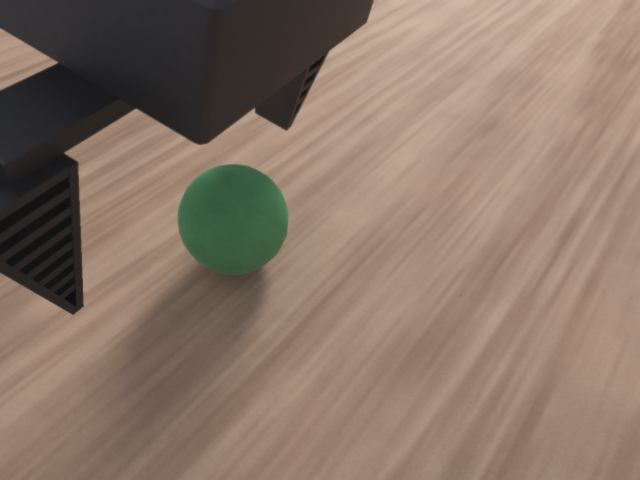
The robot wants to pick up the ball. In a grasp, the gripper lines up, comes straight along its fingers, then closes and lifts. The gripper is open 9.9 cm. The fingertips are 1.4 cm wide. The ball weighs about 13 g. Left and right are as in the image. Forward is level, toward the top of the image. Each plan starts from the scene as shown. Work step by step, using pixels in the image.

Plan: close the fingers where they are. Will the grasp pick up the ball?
Open fingertips: [62, 291] and [270, 121]
Their height above the table: 2.4 cm
Way in: clear.
The fingers overlap it by 1.2 cm from their tips.
They meet a corner or a slope.
That's too steep for friction to hold.
Answer: No

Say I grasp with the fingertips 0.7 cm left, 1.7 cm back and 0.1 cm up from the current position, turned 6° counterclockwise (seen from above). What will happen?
Open fingertips: [26, 351] and [235, 141]
Their height above the table: 2.4 cm
Way in: clear.
The fingers overlap it by 1.1 cm from their tips.
They only catch its edge, so the first finger pushes it aside.
Answer: A finger catches its edge, and pushes it aside.

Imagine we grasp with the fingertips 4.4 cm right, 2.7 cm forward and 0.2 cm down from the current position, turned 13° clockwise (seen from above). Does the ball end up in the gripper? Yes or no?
Open fingertips: [214, 216] and [406, 101]
Their height above the table: 2.2 cm
Way in: a finger hits the ball at [221, 194].
Answer: No

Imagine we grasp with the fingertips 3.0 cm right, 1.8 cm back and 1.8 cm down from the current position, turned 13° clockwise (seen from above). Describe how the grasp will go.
Open fingertips: [144, 370] and [376, 201]
Their height above the table: 0.6 cm
Way in: clear.
The fingers overlap it by 1.6 cm from their tips.
They meet a corner or a slope.
That's too steep for friction to hold.
Answer: It slips out as the fingers close.

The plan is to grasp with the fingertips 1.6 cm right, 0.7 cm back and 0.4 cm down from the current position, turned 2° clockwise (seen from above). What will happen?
Open fingertips: [115, 323] and [316, 144]
Their height above the table: 1.9 cm
Way in: clear.
The fingers overlap it by 1.5 cm from their tips.
Width at the pads: 3.3 cm
Once gripped, the pads press on it about 10° from head-on.
Weight: about 13 g
Center of mass: [234, 219]
The pads can hold that.
Answer: It's held firmly, and lifts cleanly.

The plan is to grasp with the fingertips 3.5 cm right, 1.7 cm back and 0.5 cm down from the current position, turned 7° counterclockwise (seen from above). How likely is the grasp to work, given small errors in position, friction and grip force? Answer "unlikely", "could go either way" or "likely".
Open fingertips: [212, 366] and [352, 155]
Their height above the table: 1.8 cm
Way in: clear.
The fingers overlap it by 0.2 cm from their tips.
They only catch its edge, so the first finger pushes it aside.
Answer: unlikely
